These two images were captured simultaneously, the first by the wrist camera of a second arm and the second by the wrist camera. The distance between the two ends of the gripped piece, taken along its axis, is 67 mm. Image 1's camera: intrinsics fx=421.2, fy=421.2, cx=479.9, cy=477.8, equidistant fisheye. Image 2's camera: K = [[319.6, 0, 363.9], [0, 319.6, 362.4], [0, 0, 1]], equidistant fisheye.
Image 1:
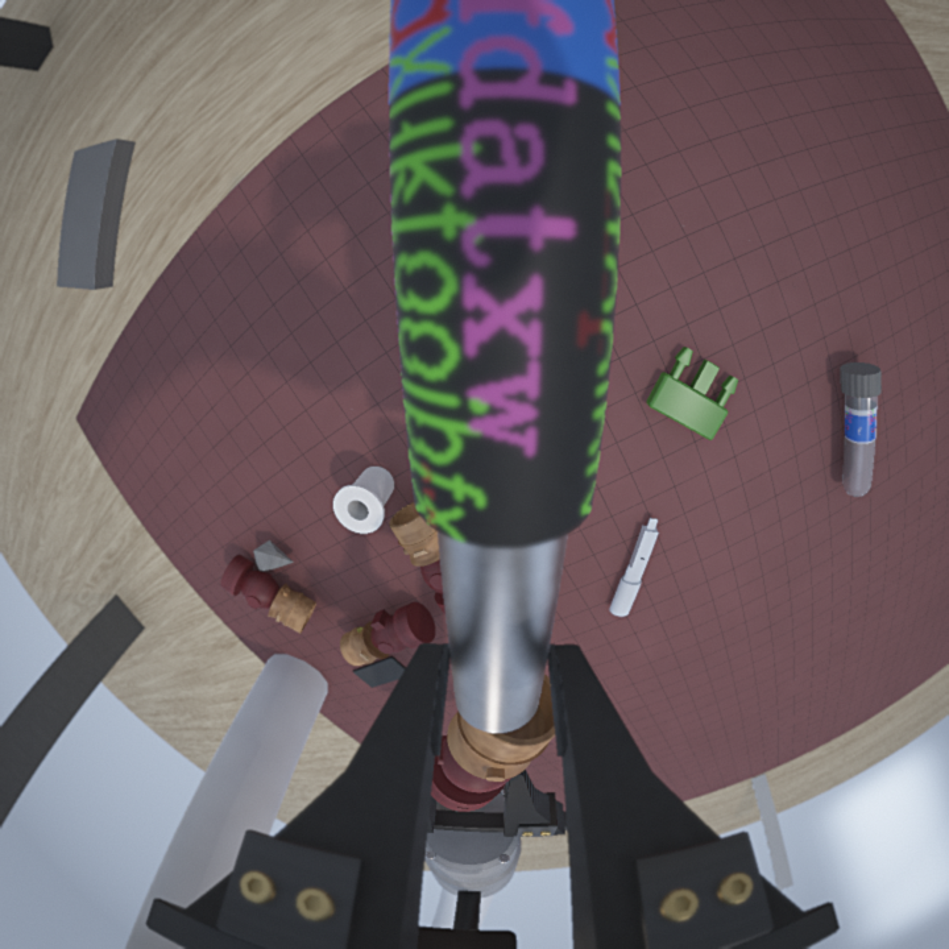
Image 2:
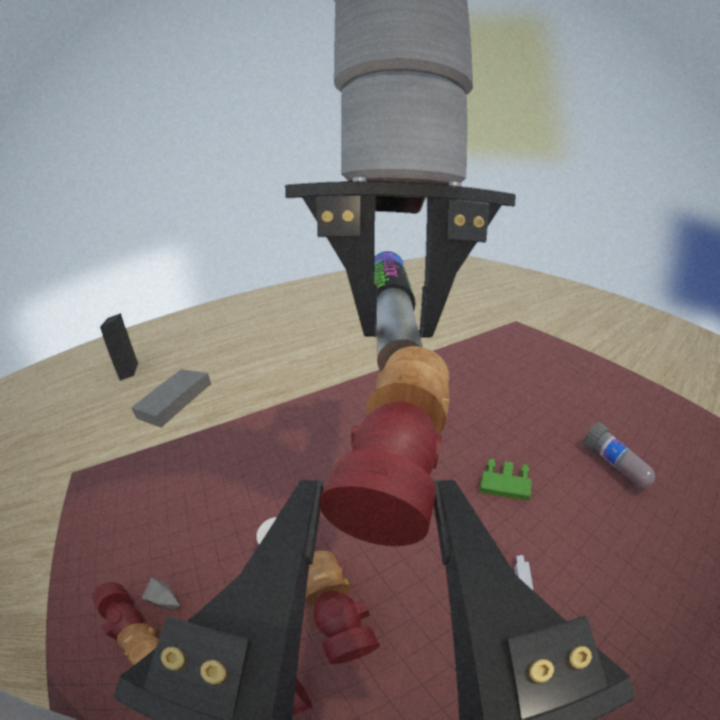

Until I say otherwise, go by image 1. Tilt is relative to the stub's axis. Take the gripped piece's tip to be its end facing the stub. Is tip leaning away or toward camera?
away
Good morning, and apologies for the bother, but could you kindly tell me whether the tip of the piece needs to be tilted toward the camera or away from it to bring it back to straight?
Toward
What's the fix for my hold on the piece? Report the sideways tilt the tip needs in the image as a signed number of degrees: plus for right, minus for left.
-15°
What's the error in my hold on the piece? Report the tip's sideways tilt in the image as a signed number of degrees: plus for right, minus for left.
15°
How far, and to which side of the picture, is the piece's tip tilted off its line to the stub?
15° to the right
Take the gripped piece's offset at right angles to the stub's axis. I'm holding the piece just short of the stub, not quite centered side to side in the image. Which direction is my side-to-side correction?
Leftward.
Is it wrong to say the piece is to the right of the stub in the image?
No
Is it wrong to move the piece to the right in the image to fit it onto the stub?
Yes
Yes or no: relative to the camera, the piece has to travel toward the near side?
Yes
